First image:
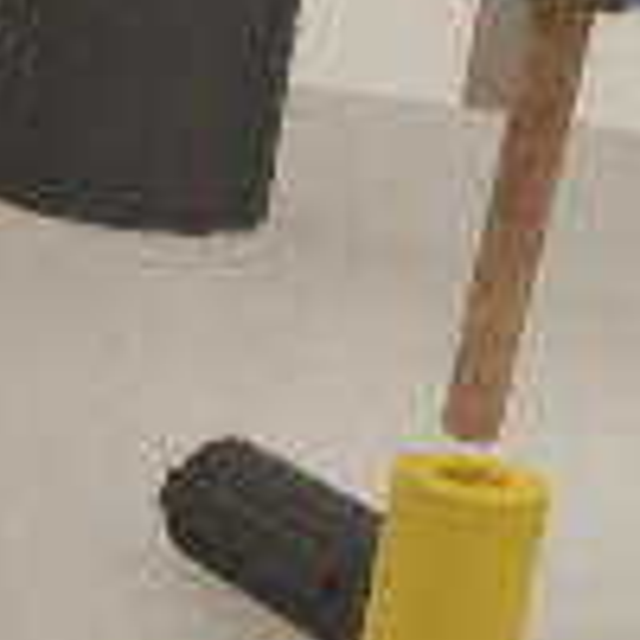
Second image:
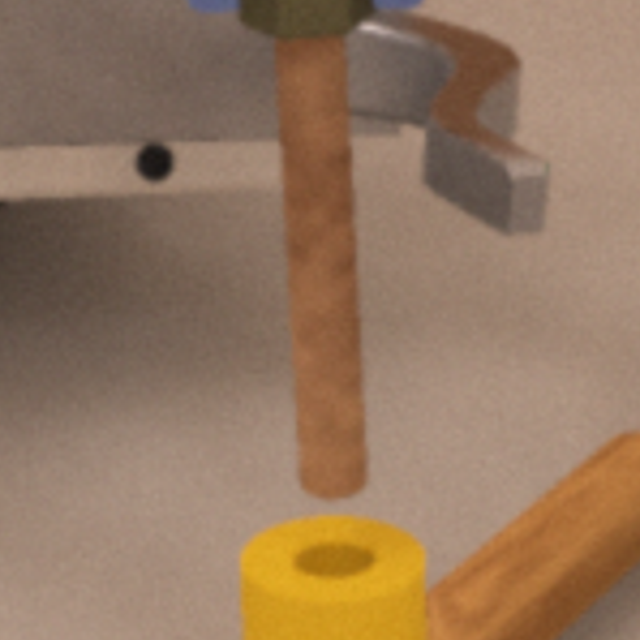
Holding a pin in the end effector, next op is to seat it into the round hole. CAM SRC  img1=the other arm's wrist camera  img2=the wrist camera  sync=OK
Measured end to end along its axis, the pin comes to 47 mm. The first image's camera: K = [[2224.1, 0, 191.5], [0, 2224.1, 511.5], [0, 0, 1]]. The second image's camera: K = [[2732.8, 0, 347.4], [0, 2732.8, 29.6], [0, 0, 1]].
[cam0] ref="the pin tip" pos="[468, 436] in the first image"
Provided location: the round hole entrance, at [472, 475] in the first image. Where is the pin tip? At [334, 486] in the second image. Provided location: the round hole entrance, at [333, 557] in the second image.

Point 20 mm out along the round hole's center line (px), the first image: [515, 241]
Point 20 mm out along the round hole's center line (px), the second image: [329, 298]
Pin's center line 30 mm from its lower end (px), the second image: [312, 93]
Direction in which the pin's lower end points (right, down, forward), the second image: [0.05, 0.96, 0.28]
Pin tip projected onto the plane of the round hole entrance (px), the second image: [334, 537]
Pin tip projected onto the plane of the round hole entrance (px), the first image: [459, 483]
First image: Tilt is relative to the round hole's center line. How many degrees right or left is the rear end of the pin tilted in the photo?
2° right.
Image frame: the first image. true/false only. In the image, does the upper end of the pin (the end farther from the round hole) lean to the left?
false
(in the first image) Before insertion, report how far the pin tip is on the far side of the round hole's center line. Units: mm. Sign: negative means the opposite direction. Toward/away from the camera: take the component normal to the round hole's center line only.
-3.0
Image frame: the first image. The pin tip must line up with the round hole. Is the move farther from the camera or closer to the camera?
Farther
